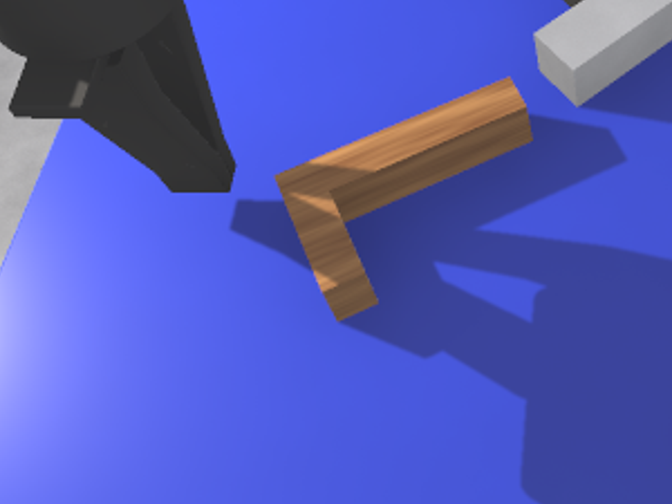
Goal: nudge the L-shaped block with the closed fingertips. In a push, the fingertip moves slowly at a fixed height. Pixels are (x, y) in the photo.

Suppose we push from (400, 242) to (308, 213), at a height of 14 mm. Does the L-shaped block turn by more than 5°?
Yes.
